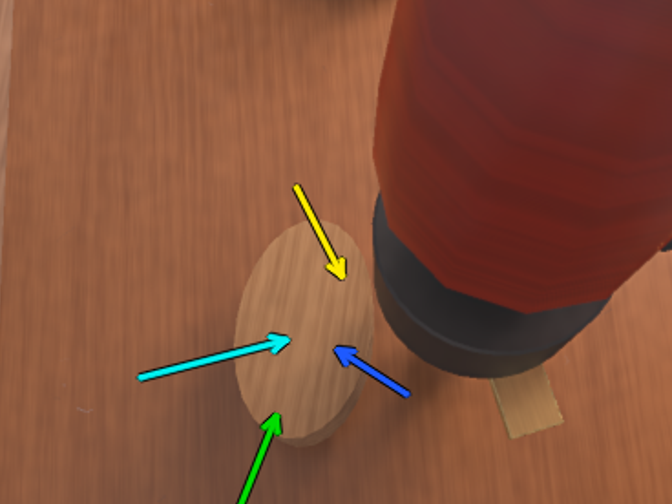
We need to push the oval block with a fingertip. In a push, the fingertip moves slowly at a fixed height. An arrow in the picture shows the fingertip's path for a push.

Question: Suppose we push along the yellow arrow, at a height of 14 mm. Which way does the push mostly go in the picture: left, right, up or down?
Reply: down

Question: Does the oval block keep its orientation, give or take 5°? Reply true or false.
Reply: false
